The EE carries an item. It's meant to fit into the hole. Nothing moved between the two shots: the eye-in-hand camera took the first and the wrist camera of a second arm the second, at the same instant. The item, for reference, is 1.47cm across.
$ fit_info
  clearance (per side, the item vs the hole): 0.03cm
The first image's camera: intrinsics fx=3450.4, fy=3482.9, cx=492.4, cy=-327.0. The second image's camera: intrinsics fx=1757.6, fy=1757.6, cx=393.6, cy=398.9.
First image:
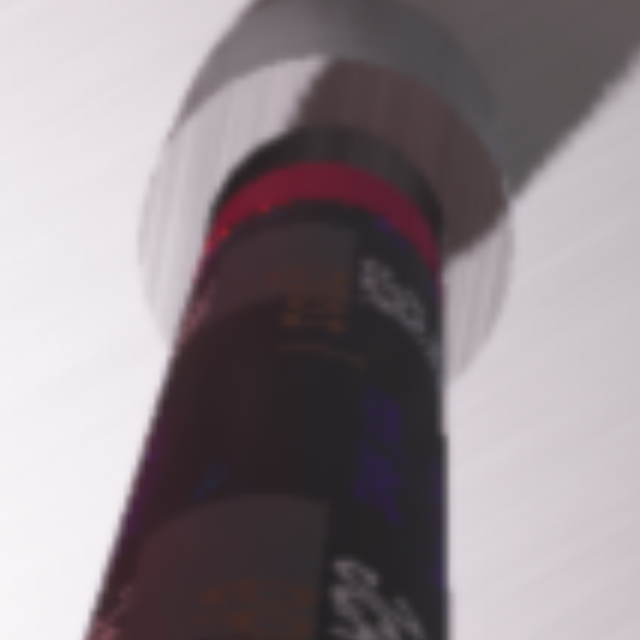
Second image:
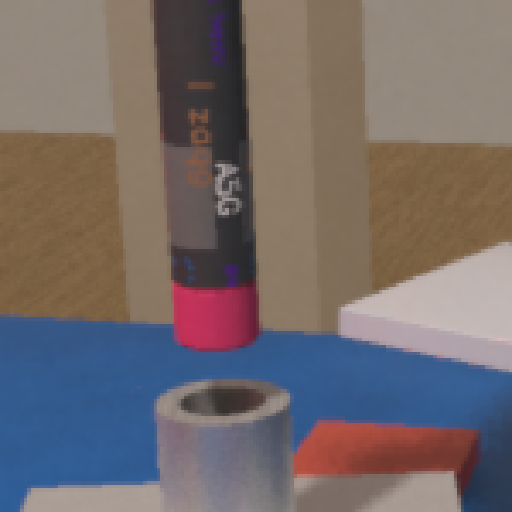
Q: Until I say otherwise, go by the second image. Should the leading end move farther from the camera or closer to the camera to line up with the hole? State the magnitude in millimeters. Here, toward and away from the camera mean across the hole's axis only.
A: Closer, 0.1 mm
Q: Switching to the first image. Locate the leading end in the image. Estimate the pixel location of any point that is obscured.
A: (320, 283)
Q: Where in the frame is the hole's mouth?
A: (325, 246)
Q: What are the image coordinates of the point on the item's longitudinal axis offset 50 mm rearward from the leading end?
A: (285, 533)
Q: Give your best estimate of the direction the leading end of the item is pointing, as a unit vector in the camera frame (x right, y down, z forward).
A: [-0.02, -0.05, 1.00]
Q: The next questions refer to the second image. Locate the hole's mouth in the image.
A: (222, 401)
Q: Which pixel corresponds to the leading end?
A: (218, 340)
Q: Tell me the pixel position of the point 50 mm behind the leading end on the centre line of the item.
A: (199, 49)
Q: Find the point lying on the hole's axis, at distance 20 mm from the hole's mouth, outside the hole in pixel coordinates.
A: (215, 291)
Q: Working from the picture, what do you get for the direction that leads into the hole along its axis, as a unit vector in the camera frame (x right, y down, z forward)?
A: [0.03, 0.94, 0.34]
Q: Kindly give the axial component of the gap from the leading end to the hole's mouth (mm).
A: 11.2 mm
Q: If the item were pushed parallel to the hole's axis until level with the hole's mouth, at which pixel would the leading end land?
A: (222, 400)
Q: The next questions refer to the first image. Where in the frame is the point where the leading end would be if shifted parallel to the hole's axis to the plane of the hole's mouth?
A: (325, 244)
